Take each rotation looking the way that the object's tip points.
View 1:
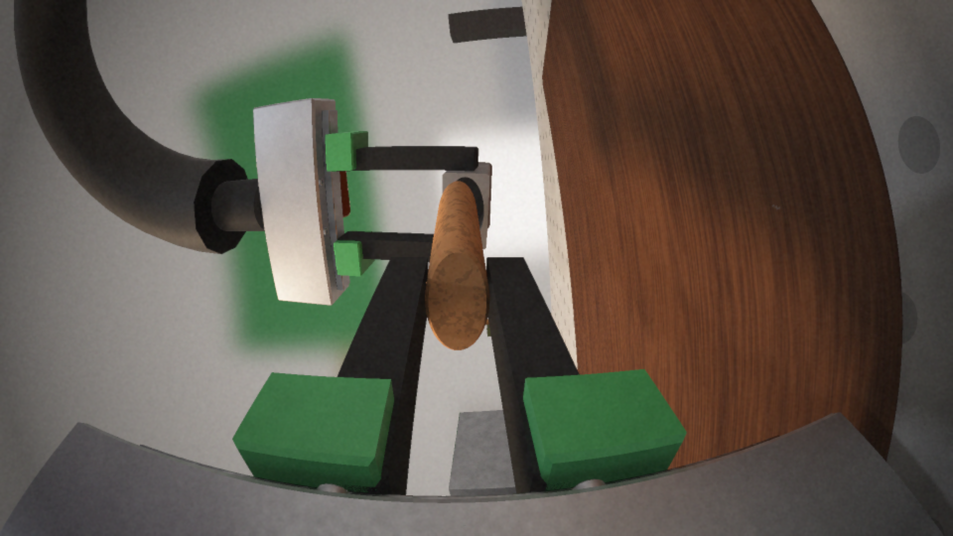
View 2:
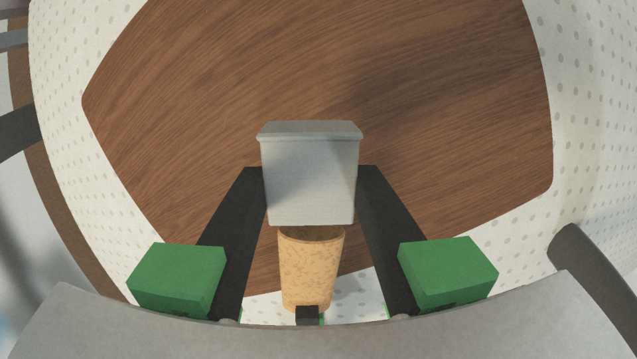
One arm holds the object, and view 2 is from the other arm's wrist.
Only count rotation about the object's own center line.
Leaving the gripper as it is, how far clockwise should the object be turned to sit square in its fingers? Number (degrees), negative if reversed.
0
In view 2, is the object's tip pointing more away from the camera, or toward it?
toward
